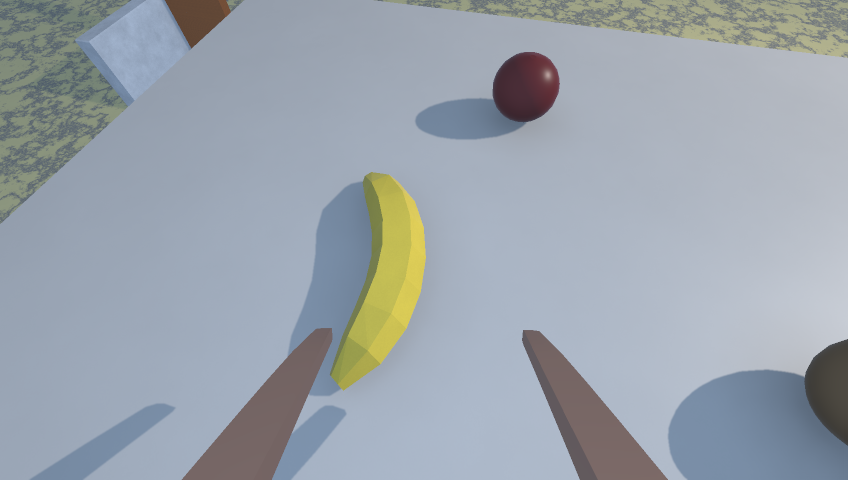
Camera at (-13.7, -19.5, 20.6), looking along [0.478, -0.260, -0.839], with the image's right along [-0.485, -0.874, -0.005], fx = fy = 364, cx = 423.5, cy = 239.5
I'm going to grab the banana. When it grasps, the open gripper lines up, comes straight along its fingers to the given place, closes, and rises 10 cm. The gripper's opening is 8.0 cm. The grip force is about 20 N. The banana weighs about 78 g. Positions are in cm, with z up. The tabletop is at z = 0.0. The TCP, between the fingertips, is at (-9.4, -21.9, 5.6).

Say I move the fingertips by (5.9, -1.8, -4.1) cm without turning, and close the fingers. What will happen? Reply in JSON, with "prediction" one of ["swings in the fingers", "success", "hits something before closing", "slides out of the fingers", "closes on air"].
{"prediction": "success"}

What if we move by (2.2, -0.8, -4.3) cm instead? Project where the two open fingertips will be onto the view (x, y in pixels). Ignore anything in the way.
(348, 318) and (493, 319)

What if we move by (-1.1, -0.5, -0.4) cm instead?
(355, 352) and (546, 354)

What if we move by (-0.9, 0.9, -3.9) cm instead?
(339, 384) and (501, 385)

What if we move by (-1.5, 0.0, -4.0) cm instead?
(361, 386) and (523, 388)

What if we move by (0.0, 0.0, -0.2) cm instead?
(333, 334) and (521, 336)

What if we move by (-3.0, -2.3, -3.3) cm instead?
(415, 387) and (584, 389)

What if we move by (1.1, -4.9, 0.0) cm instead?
(420, 264) and (591, 265)
